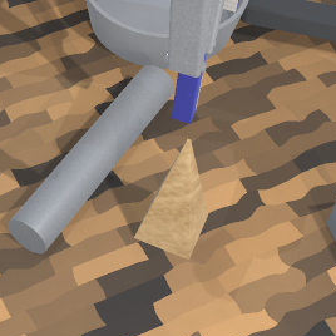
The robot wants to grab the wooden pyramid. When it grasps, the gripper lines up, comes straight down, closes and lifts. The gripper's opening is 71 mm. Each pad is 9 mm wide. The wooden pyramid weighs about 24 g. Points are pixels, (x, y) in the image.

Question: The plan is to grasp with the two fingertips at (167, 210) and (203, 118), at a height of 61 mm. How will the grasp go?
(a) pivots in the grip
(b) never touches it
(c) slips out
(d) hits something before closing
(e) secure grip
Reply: e
